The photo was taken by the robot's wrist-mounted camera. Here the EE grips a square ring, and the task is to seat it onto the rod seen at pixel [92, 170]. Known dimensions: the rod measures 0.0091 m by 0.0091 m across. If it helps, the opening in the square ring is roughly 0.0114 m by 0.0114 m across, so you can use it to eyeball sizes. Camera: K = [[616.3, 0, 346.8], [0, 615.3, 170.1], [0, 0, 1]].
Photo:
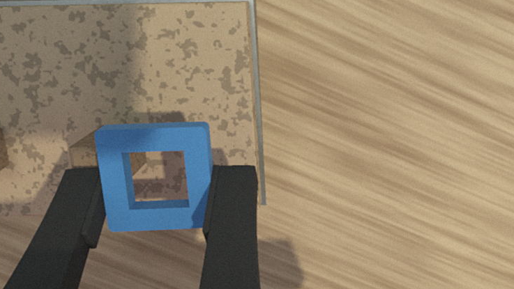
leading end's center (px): (161, 172)
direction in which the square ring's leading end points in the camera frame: [-0.07, -0.31, 0.95]
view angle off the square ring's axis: 22.0°
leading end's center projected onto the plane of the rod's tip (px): (165, 168)

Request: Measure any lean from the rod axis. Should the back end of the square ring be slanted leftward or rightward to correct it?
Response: It should be slanted leftward.

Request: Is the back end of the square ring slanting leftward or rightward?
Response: It slants rightward.
